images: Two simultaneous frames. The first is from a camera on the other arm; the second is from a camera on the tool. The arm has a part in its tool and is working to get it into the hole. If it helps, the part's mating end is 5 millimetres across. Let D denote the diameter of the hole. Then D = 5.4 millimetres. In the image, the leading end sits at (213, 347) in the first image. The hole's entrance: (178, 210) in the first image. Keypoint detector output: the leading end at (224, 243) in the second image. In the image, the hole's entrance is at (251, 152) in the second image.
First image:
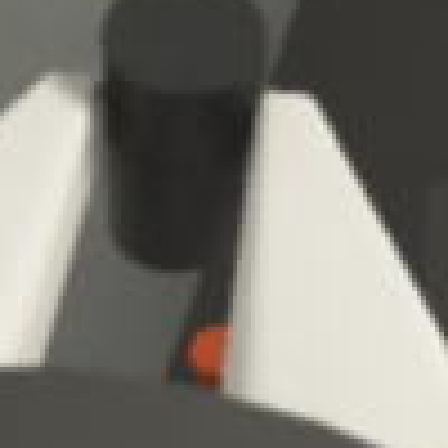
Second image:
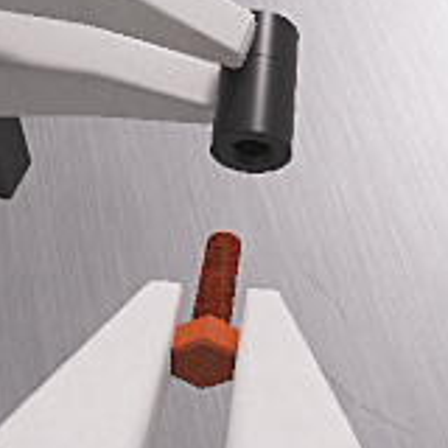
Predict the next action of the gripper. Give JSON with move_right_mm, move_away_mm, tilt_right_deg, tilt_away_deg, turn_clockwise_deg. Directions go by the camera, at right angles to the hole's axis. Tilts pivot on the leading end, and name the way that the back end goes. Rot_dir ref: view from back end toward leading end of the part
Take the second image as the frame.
{"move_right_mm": 2.7, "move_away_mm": 4.1, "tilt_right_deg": 2, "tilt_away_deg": 25, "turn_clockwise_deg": 0}
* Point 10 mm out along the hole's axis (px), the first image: (176, 272)
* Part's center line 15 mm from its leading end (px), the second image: (211, 318)
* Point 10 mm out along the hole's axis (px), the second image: (246, 209)
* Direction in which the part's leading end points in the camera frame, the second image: [-0.05, -0.54, 0.84]
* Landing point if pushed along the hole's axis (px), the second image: (234, 137)
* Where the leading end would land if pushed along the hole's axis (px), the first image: (220, 240)

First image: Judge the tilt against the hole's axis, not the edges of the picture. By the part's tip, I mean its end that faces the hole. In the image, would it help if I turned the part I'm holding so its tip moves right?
Yes
